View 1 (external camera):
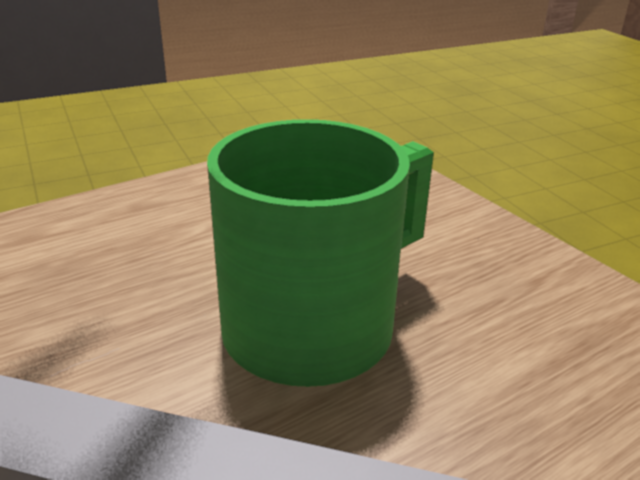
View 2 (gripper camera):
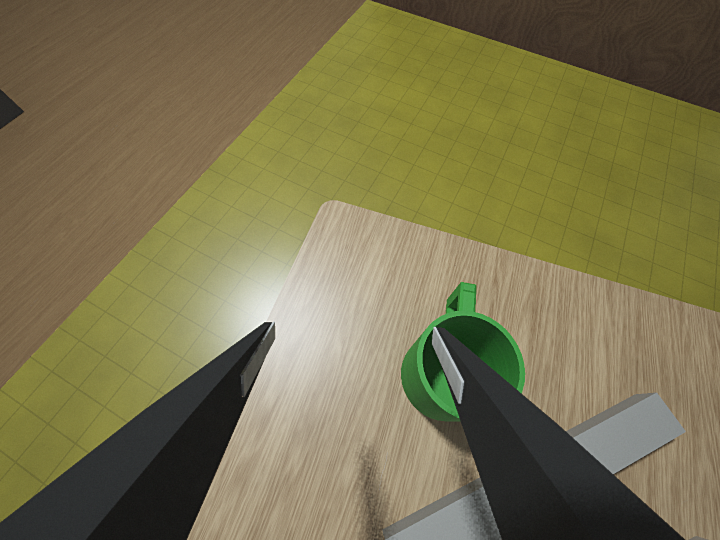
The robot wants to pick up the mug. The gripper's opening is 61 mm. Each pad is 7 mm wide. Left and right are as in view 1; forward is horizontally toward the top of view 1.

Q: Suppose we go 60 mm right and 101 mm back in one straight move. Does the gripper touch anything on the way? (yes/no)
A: no
